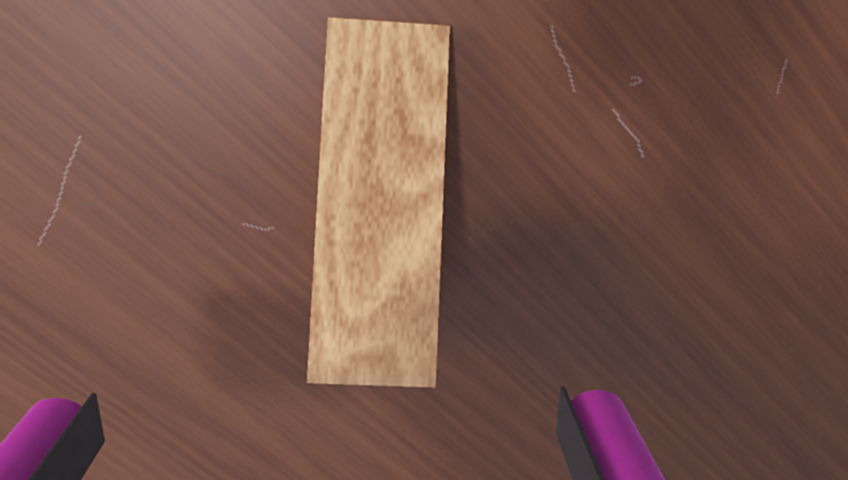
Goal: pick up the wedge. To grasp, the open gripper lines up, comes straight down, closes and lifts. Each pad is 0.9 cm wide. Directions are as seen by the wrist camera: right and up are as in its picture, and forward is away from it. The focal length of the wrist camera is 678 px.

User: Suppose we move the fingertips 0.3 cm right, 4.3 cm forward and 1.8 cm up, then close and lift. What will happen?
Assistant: It's held firmly, and lifts cleanly.

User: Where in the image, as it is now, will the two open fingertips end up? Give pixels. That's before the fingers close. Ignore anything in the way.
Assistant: (205, 289) and (533, 287)

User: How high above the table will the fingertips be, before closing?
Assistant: 0.7 cm
